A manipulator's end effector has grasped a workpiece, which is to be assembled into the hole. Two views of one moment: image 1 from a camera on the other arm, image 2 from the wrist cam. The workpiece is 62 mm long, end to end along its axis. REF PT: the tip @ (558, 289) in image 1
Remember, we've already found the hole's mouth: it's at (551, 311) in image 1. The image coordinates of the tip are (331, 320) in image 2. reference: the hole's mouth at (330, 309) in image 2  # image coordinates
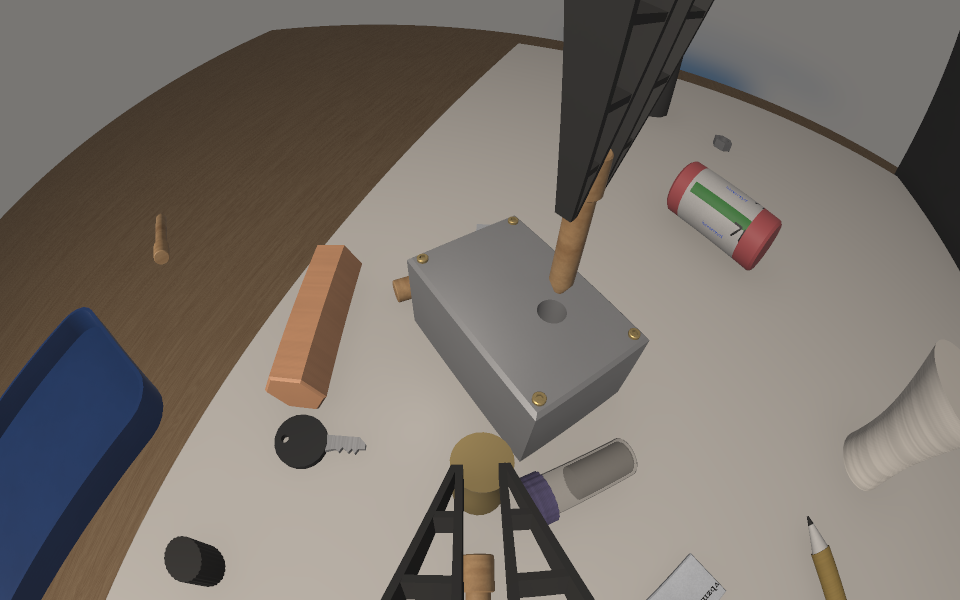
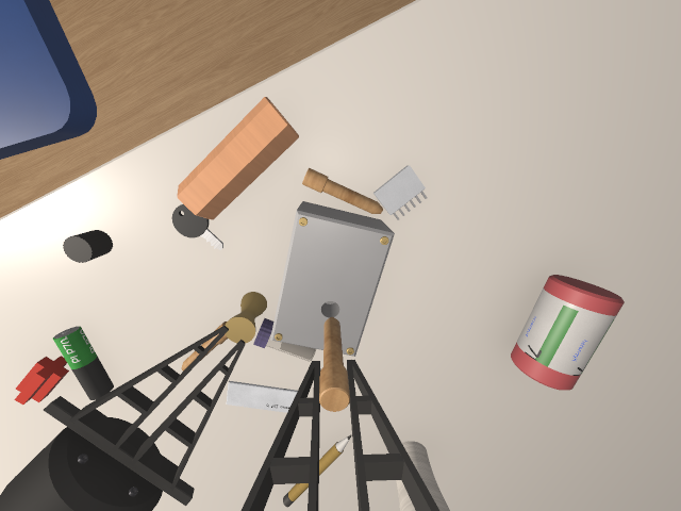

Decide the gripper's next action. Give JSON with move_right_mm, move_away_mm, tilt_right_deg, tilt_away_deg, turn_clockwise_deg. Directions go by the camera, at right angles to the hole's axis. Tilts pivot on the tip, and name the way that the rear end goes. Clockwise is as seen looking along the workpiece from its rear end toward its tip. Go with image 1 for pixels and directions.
{"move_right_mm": -0.4, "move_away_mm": -0.7, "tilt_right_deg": 0, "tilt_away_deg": 0, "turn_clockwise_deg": 0}
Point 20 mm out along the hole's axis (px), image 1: (560, 277)
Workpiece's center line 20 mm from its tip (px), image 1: (568, 252)
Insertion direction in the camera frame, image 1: [-0.03, 0.63, 0.77]
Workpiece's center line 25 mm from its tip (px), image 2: (332, 344)
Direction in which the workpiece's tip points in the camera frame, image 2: [-0.01, -0.30, 0.95]
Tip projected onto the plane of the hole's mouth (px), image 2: (331, 309)
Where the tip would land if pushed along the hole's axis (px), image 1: (553, 310)
